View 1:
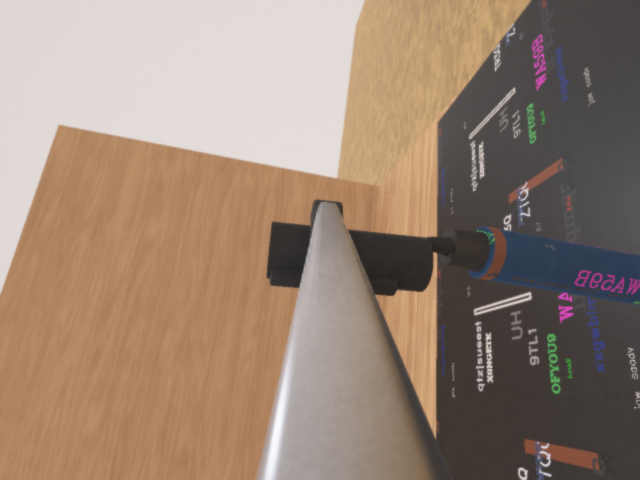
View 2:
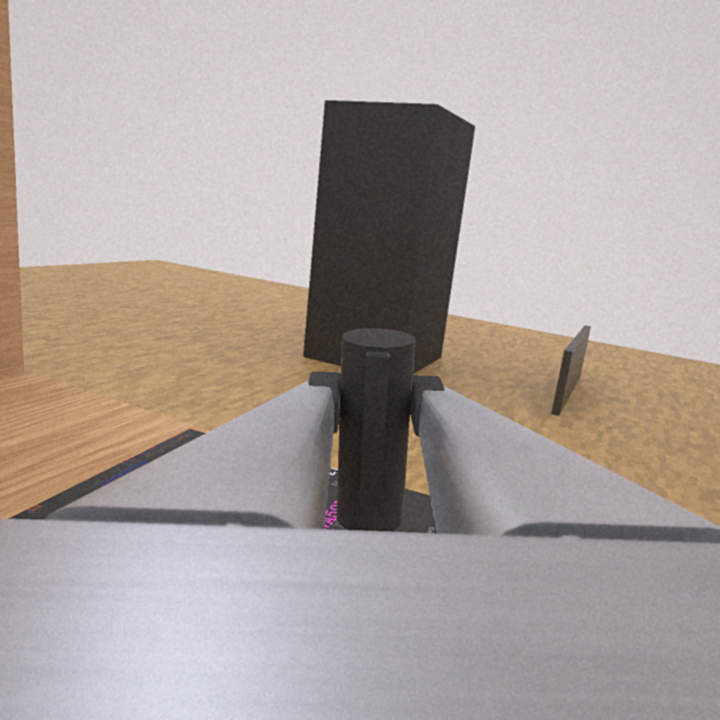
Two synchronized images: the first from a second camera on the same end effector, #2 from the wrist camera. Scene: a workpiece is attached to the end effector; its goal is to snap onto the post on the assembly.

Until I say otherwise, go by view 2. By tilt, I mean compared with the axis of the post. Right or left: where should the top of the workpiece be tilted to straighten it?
right

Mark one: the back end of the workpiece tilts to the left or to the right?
left

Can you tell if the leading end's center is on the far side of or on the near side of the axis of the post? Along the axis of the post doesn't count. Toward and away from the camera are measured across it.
Near side

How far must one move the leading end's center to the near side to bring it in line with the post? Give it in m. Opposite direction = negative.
-0.0092

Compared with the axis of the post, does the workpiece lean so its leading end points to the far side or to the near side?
Far side

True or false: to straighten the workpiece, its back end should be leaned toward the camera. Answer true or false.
false

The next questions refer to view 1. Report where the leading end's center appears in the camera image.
(423, 264)

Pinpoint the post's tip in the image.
(426, 242)

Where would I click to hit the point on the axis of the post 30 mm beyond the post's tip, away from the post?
(336, 227)

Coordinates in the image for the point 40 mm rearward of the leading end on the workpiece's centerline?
(293, 252)

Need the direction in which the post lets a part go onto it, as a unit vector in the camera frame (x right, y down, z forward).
[0.98, 0.17, 0.14]

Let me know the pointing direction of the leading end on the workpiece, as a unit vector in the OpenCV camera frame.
[0.99, 0.10, 0.11]

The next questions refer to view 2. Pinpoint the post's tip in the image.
(368, 507)

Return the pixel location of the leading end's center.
(369, 517)

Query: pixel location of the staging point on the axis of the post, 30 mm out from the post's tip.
(381, 402)

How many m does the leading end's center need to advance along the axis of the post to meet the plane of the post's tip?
0.0025 m

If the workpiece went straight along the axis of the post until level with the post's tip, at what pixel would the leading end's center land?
(368, 526)

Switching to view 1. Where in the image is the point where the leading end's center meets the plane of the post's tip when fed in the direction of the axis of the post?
(430, 265)

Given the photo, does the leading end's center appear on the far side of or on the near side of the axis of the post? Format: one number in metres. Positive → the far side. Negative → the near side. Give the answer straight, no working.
-0.0061

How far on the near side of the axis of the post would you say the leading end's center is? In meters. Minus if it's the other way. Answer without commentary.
0.0061
